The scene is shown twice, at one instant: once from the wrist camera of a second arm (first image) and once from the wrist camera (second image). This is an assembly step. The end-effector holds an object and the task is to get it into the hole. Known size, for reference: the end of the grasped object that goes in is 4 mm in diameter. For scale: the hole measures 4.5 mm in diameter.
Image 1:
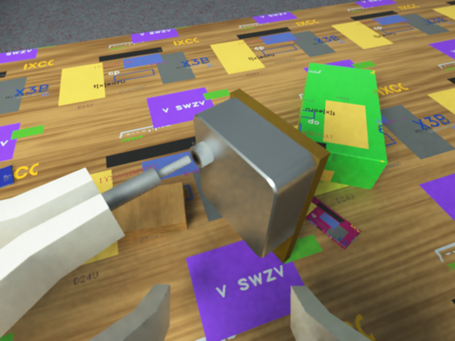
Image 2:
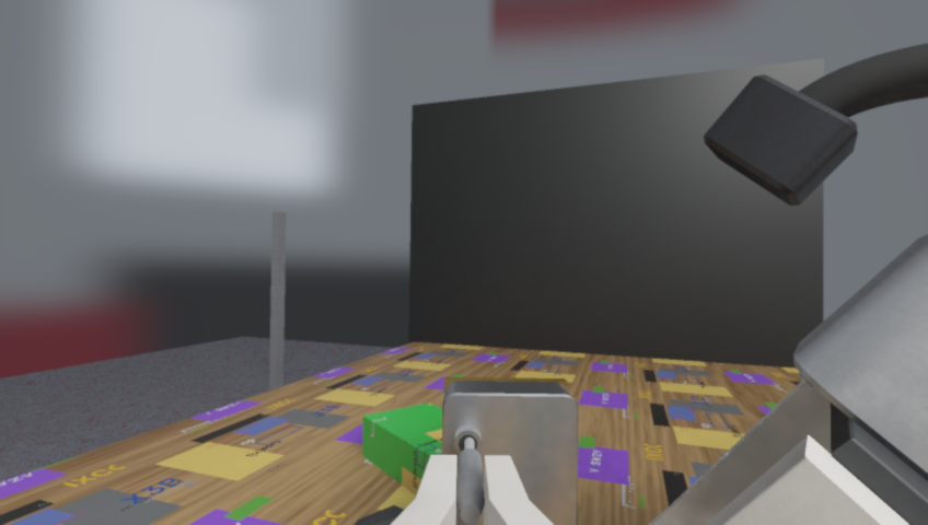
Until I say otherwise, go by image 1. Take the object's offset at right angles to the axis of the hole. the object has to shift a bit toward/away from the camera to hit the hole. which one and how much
away, 2.0 mm

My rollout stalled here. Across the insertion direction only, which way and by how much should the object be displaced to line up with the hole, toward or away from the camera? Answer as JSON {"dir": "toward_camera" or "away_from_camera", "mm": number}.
{"dir": "away_from_camera", "mm": 2.0}

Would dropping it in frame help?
Yes
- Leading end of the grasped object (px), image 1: (189, 158)
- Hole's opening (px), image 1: (195, 157)
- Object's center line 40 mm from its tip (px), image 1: (110, 200)
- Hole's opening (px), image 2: (468, 444)
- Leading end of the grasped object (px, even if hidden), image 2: (469, 442)
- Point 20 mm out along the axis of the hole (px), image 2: (468, 464)
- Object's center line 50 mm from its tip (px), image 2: (470, 504)
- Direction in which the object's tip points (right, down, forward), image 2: [0.01, 0.01, 1.00]
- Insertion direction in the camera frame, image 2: [0.00, 0.01, 1.00]
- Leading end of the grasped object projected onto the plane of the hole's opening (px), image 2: (469, 438)
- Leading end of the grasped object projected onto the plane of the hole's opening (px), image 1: (195, 155)

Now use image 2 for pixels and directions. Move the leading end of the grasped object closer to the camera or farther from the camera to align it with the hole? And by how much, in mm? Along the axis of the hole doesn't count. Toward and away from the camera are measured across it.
Farther, 2.1 mm
